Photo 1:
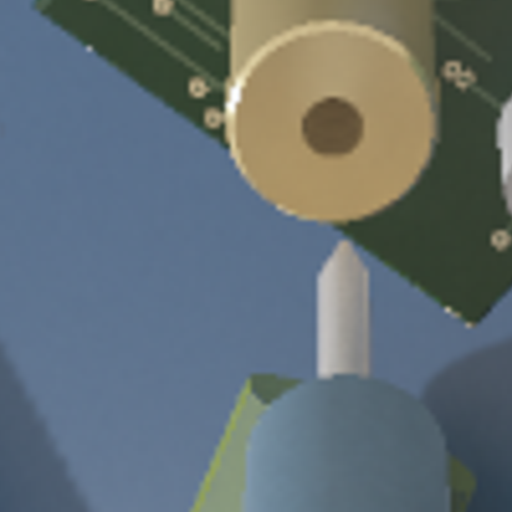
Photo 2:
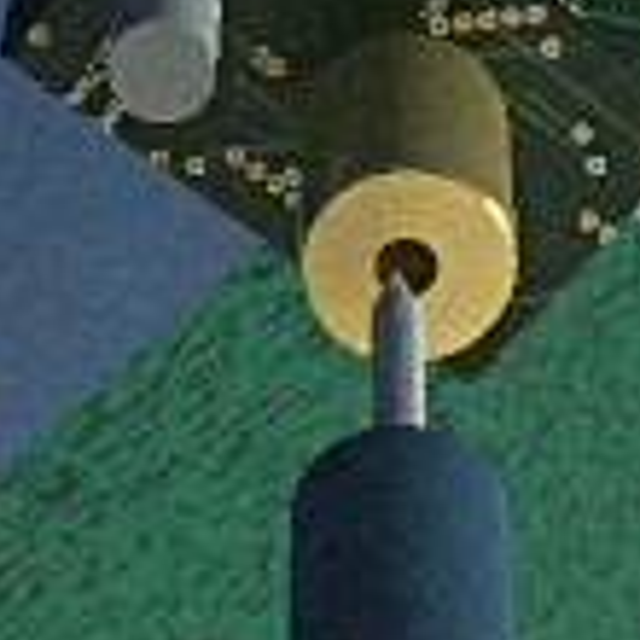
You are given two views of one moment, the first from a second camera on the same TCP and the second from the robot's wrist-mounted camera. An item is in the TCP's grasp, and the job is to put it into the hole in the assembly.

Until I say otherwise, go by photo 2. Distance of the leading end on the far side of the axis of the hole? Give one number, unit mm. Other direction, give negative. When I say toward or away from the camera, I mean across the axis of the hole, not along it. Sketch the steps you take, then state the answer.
Photo 2: leading end at (396, 274), hole at (406, 268)
Photo 1: leading end at (344, 243), hole at (332, 127)
Let g be the gap along the axis, d the offset away from photo 2's camera, and s the offset to the right in photo 2
s ≈ -0.6 mm
In photo 2 it looks 0.3 mm out along the axis: 0.5 g + 0.87 d = 0.3
In photo 1 it looks 6.6 mm out along the axis: 0.45 g - 0.89 d + 0.01 s = 6.6
Solving: g = 7.2 mm, d = -3.8 mm
Answer: -3.8

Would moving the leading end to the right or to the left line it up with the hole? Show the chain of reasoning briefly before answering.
Leading end at (396, 274), hole at (406, 268)
Gap along the axis ≈ 7.2 mm
Pushed straight in, it lands at (395, 210)
Its miss has a component of 10.4 px to the left
Scale that way ≈ 17.04 px/mm
Offset = 10.4 / 17.04 = 0.6 mm
Answer: right
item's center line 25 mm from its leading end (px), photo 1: (346, 472)
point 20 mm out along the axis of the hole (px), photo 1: (333, 295)
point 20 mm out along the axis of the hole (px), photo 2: (409, 457)
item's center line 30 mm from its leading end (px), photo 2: (399, 585)
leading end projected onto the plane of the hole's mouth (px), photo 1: (343, 184)

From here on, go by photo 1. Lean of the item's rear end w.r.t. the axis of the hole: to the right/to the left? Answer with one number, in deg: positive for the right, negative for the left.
0
